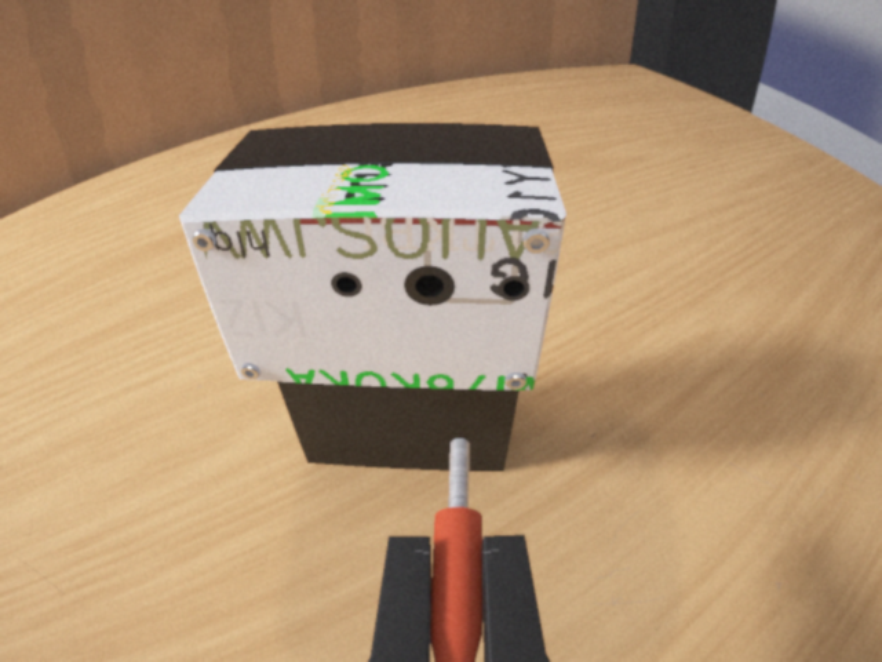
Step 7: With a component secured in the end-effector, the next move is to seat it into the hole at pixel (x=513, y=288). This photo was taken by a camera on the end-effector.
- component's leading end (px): (459, 441)
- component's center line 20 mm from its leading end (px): (458, 526)
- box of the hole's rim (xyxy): [503, 279, 524, 296]
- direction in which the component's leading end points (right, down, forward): [0.04, -0.69, 0.72]
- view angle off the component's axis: 56°
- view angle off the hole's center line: 39°
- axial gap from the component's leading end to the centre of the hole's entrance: 22.7 mm
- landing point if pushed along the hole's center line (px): (461, 364)
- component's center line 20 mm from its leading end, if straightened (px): (458, 526)

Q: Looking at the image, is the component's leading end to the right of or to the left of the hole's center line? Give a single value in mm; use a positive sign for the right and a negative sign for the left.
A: -12.7

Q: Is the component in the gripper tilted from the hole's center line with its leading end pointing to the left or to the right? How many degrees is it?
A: 0°

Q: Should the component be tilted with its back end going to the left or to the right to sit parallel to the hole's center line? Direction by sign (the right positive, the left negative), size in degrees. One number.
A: 0

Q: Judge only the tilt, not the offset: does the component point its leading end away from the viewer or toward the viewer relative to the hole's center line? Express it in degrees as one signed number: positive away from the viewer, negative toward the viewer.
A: 0

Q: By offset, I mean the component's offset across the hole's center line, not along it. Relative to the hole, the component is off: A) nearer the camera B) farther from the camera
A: B
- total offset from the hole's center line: 26.4 mm
